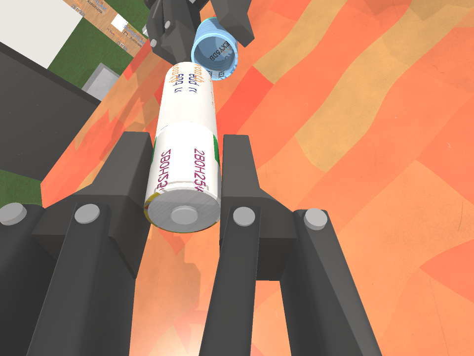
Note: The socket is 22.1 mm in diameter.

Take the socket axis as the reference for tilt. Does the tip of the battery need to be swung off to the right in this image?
Yes.
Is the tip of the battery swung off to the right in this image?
No.
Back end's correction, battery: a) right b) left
b
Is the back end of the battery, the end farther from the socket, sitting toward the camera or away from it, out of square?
Toward the camera
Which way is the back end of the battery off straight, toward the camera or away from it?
Toward the camera, by 1.6°.
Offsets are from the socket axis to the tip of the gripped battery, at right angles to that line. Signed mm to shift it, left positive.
-10 mm
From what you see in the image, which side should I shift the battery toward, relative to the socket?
The right
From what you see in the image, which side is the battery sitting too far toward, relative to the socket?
The left
